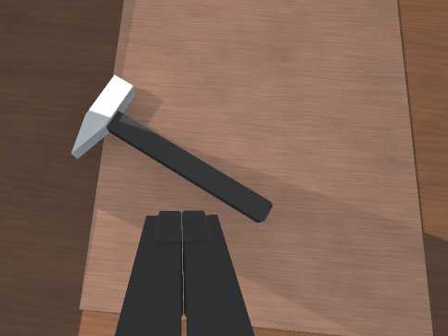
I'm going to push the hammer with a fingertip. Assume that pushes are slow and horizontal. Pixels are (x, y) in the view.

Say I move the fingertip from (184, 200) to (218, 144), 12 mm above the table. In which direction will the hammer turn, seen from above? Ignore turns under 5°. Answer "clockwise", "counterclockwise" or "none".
counterclockwise
